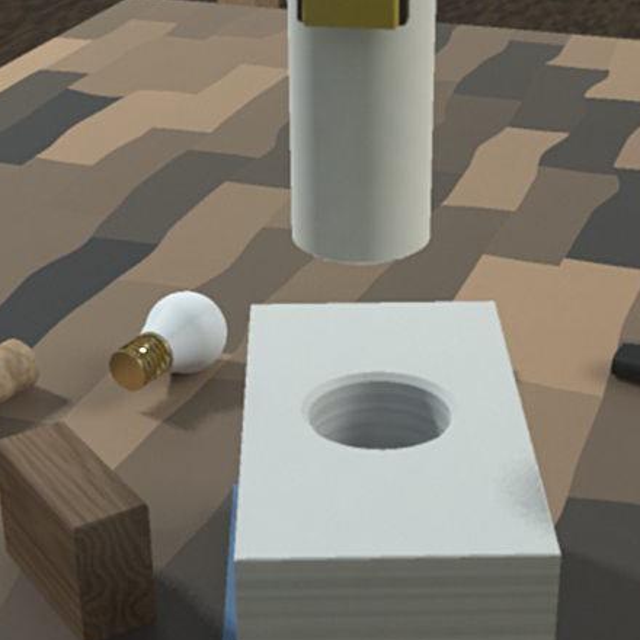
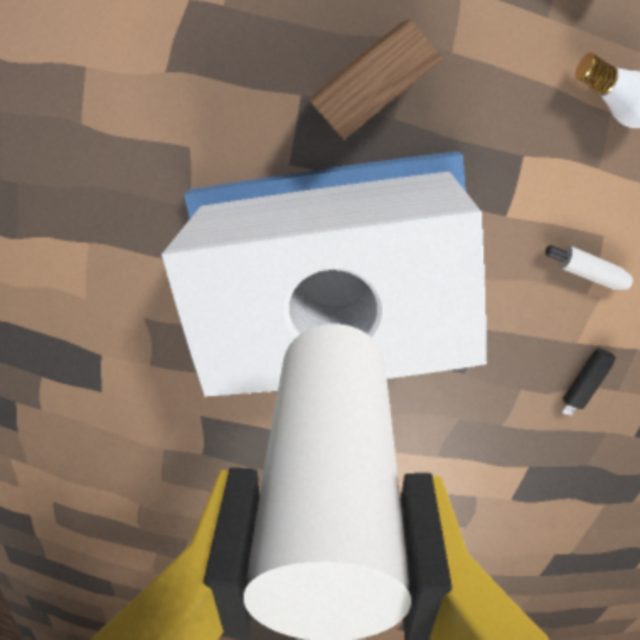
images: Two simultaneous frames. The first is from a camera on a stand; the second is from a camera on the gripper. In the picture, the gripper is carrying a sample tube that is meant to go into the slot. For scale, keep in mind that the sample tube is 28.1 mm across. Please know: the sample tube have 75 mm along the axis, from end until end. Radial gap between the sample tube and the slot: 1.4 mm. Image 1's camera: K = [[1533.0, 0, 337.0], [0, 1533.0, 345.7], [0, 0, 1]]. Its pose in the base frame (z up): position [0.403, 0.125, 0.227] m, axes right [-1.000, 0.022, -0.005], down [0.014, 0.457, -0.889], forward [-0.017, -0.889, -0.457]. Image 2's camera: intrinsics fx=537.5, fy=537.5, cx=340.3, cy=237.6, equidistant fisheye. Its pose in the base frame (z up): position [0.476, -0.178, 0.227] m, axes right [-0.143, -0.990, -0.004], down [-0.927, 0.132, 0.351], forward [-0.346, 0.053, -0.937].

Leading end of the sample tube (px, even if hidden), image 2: (333, 366)
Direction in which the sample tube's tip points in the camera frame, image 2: [0.00, -0.35, 0.94]
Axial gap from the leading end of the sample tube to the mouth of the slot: 39 mm
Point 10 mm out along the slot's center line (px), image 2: (332, 326)
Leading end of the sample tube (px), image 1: (361, 239)
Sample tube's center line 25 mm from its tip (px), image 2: (332, 424)
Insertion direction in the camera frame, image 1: [0.00, 0.89, 0.46]
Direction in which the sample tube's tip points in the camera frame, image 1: [0.00, 0.89, 0.46]
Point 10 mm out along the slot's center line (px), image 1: (380, 367)
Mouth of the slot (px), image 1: (379, 409)
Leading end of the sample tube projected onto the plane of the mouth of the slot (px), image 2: (335, 301)
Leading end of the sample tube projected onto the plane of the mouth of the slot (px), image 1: (360, 406)
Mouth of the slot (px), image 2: (332, 312)

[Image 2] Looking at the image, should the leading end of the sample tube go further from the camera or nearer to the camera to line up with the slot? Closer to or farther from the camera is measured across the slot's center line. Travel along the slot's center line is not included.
Further

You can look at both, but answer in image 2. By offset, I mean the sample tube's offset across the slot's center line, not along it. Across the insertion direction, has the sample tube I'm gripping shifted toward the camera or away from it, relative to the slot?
It has shifted toward the camera.
